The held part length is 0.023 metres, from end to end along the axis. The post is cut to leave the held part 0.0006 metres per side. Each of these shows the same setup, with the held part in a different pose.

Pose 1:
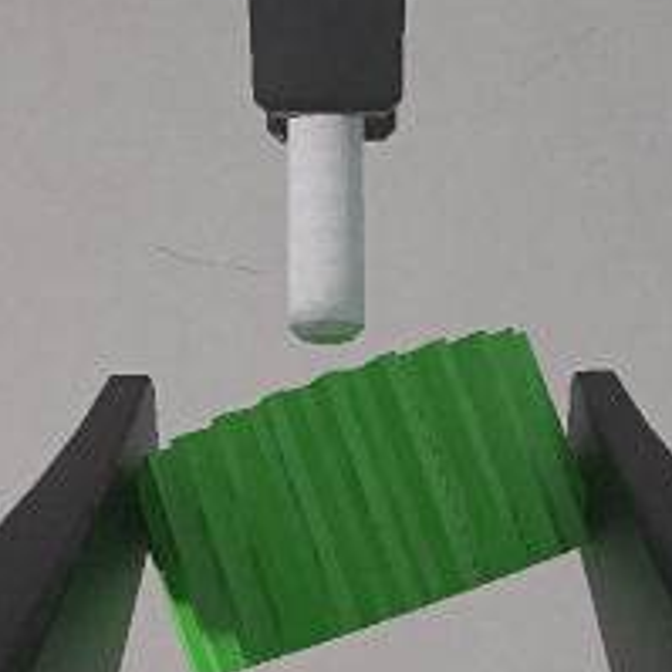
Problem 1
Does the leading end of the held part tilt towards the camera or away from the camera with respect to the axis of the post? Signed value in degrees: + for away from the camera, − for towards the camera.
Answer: 1
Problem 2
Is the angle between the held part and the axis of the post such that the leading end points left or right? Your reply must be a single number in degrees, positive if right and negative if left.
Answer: -19
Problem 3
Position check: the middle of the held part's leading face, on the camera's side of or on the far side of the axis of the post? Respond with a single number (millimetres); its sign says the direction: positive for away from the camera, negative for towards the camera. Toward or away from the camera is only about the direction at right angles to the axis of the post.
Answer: 0.0
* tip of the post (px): [326, 339]
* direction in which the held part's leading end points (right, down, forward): [-0.33, -0.92, 0.22]

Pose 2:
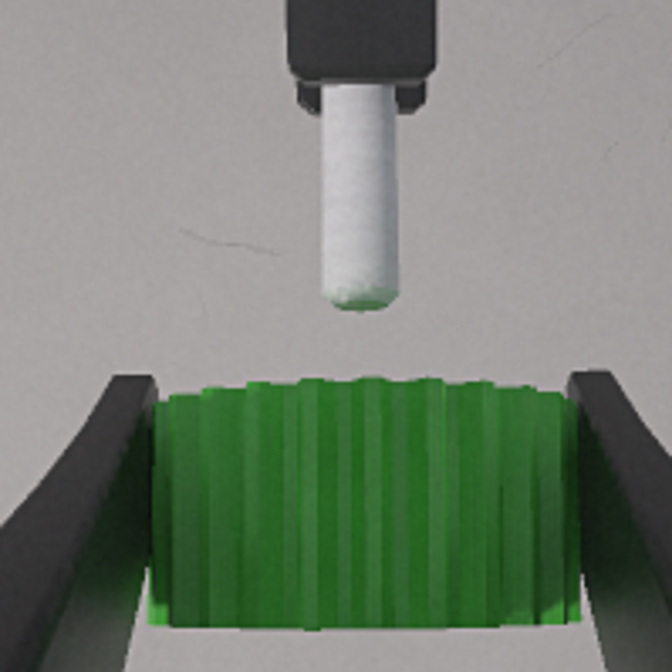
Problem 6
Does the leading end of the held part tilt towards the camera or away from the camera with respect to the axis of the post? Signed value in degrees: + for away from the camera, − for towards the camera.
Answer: 0
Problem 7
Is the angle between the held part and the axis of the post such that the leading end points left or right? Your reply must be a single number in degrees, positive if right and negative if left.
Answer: 0
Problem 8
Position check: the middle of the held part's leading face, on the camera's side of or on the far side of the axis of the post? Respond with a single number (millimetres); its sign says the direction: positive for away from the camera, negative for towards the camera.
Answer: 0.0
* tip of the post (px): [361, 305]
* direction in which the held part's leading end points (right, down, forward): [0.00, -0.98, 0.21]

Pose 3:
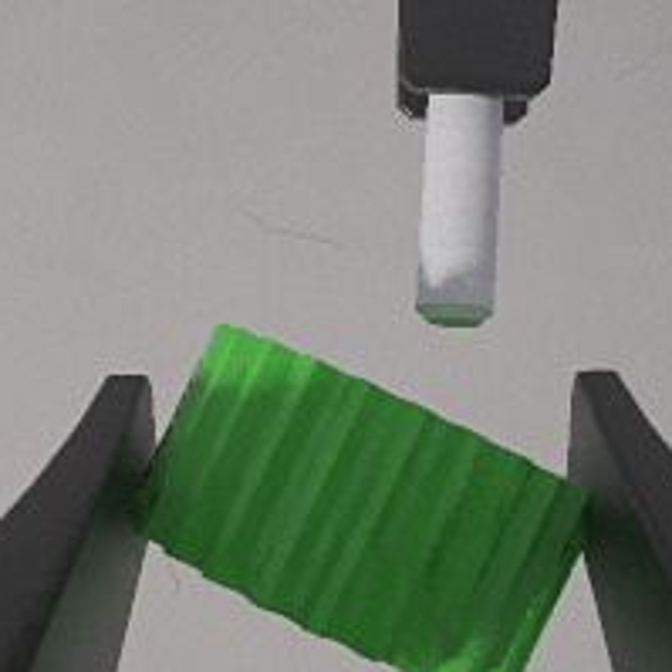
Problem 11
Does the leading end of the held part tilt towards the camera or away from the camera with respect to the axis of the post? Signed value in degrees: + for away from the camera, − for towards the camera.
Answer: -3
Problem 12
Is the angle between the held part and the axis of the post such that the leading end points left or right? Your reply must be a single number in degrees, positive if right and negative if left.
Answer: 21
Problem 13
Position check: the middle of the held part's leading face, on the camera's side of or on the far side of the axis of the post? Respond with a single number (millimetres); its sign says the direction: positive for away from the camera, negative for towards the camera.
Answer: 2.6
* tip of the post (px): [454, 322]
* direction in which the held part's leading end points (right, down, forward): [0.43, -0.90, 0.10]

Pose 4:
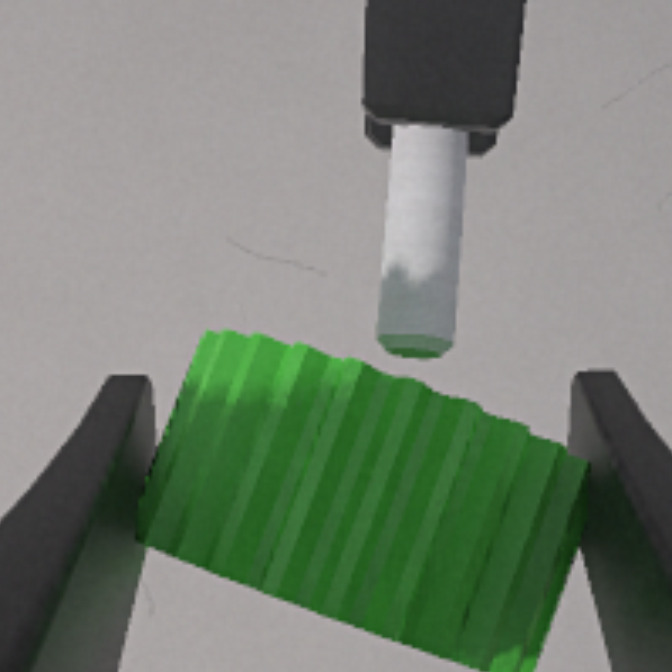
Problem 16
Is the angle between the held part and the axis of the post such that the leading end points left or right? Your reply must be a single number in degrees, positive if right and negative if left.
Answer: 15
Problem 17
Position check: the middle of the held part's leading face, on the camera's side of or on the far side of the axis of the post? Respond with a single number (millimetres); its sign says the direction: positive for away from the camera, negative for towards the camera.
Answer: 1.9
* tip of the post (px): [414, 353]
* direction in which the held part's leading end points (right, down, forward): [0.35, -0.92, 0.19]

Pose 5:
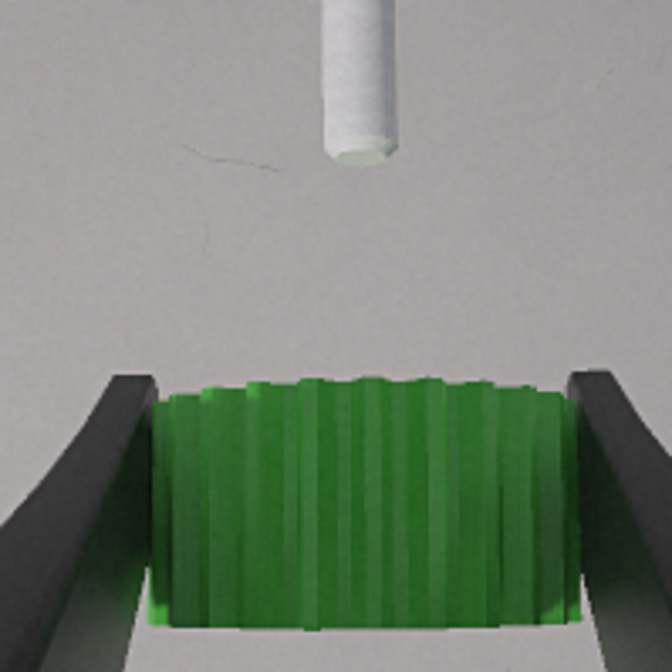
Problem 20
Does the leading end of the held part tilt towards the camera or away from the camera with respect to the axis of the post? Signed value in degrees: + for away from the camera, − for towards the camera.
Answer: 0
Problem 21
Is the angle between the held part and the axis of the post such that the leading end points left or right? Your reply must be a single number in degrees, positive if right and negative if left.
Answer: 0
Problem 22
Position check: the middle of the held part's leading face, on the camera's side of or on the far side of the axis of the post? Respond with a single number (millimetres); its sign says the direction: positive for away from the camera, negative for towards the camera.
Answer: 0.0
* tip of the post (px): [361, 158]
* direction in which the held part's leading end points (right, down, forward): [0.00, -0.98, 0.21]

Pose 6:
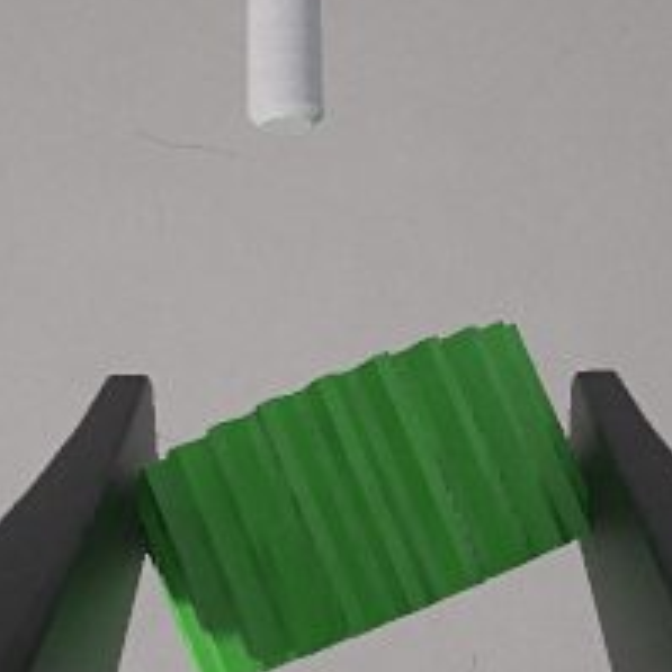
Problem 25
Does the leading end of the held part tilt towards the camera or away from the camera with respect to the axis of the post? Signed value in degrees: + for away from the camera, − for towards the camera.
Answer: 1
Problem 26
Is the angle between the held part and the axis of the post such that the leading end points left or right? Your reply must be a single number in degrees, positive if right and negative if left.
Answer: -21
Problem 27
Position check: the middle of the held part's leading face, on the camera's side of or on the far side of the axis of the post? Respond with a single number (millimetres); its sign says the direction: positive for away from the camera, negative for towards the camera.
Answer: 2.8
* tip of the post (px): [286, 126]
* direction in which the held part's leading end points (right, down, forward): [-0.38, -0.90, 0.21]

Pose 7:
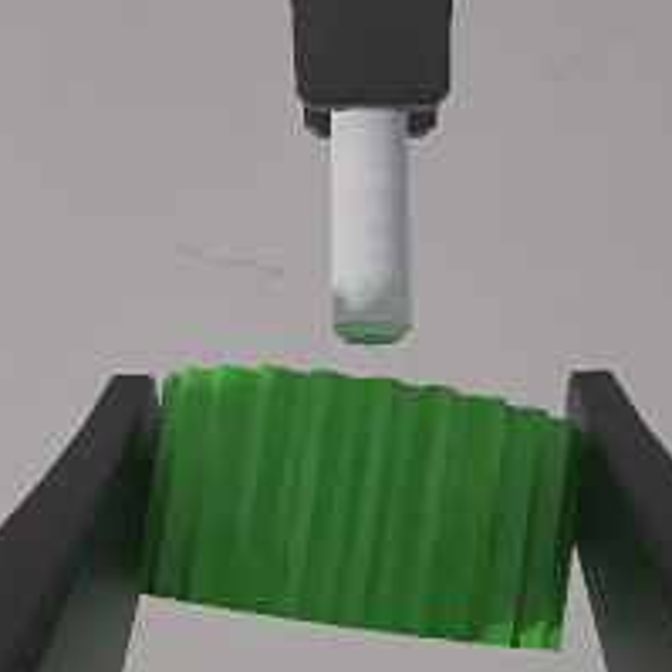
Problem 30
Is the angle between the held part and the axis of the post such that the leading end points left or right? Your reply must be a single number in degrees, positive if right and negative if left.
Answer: 8
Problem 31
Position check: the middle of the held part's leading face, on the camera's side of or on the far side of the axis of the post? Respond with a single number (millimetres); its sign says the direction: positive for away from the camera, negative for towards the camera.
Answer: 4.4
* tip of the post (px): [371, 340]
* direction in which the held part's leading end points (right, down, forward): [0.14, -0.97, 0.21]

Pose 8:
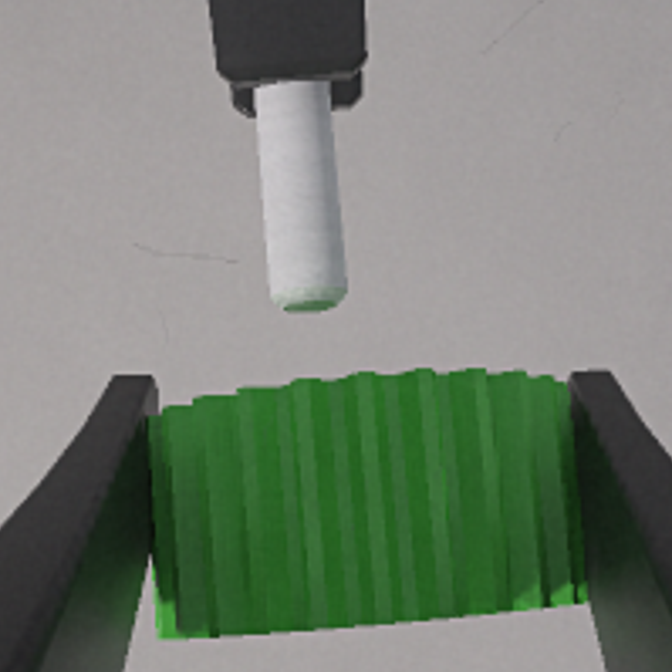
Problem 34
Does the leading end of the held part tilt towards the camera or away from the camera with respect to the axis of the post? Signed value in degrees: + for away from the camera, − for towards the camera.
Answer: 1
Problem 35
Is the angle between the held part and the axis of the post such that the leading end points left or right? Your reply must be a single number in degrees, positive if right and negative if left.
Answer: 0
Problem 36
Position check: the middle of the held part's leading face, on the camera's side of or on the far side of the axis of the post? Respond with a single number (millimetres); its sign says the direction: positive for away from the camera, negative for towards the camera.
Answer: 2.8
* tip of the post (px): [310, 306]
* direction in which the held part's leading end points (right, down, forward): [-0.08, -0.97, 0.23]
